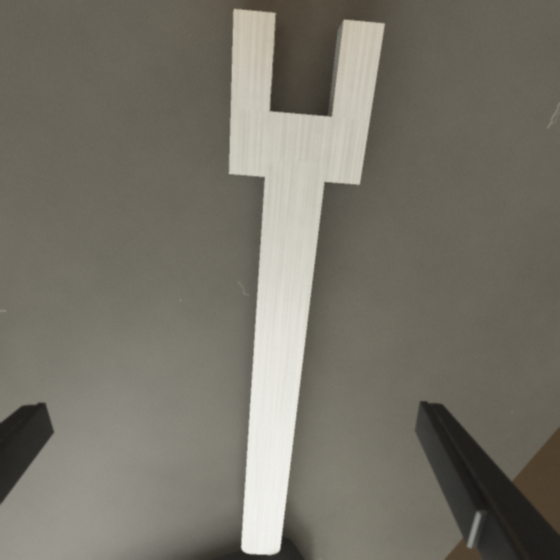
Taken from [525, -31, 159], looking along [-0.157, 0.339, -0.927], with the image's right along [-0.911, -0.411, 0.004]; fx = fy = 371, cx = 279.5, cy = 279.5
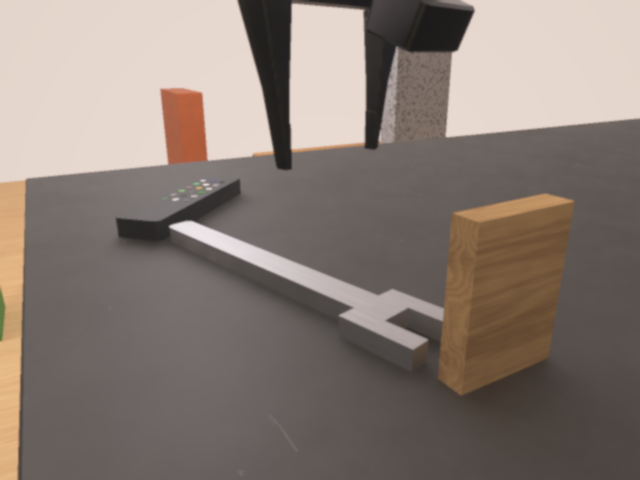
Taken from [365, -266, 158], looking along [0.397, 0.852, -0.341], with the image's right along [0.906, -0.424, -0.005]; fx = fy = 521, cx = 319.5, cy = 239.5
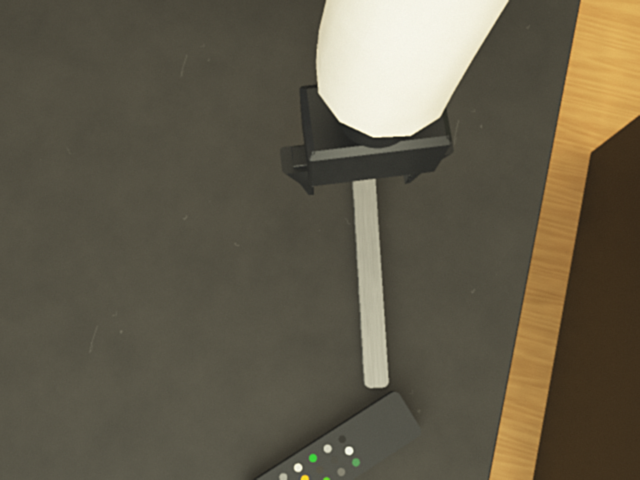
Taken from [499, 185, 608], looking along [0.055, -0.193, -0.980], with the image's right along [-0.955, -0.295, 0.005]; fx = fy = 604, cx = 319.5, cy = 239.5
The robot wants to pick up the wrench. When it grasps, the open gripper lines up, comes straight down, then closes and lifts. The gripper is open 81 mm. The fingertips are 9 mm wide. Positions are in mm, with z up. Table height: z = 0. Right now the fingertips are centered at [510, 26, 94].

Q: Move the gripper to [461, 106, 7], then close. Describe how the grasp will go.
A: It swings in the fingers, since they grip too far from its center of mass.

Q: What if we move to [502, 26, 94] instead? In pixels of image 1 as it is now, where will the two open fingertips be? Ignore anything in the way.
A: [84, 427] and [444, 425]

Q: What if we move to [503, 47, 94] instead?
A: [60, 486] and [393, 484]
